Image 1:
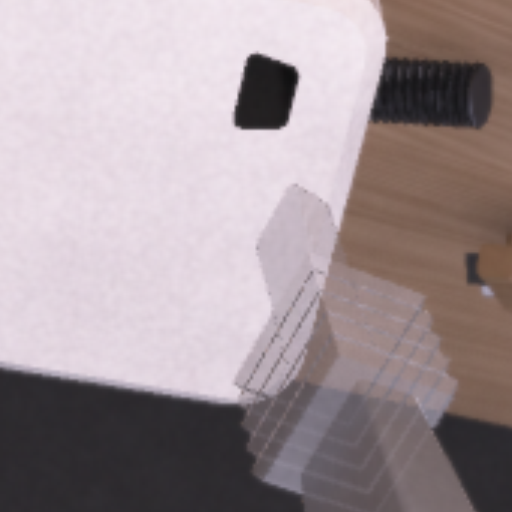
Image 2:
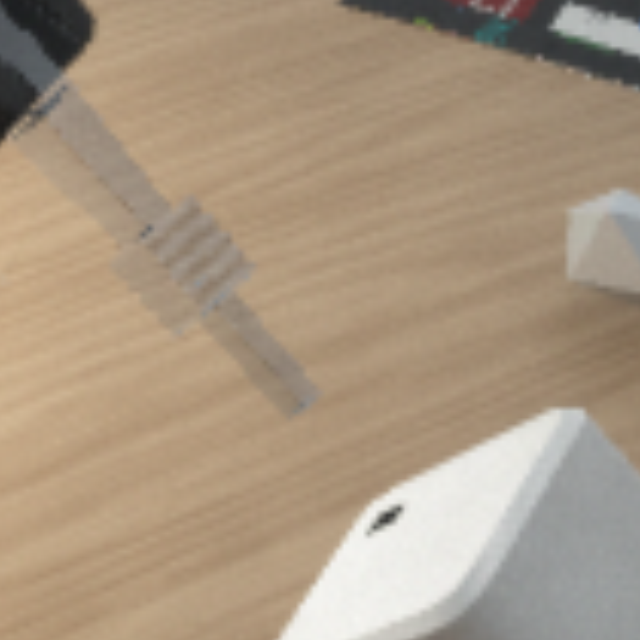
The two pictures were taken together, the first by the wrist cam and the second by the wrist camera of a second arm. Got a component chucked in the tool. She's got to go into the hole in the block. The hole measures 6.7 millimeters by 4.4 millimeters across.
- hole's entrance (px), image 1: (266, 94)
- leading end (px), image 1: (293, 221)
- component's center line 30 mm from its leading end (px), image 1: (366, 467)
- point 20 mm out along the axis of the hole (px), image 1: (274, 216)
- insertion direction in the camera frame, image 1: [-0.06, -0.49, 0.87]
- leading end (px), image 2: (304, 405)
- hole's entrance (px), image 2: (386, 518)
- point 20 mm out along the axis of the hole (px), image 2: (266, 401)
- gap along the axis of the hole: 16.6 mm
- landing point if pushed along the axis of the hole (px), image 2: (403, 502)
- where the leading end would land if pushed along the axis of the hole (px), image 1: (285, 120)

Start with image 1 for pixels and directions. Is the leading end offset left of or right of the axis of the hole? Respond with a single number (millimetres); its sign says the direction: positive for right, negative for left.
+1.3

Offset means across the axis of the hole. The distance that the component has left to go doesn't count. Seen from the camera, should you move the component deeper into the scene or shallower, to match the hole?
Shallower

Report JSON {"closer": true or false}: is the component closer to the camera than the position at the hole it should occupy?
{"closer": false}

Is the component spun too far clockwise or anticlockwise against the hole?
clockwise

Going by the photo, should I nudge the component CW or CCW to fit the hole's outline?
Nudge it 15° CCW.

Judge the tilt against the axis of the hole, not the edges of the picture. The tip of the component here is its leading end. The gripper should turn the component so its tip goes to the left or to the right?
So the tip goes to the right.

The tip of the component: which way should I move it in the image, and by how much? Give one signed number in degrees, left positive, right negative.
-6°

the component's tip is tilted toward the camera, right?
yes

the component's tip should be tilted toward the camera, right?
no
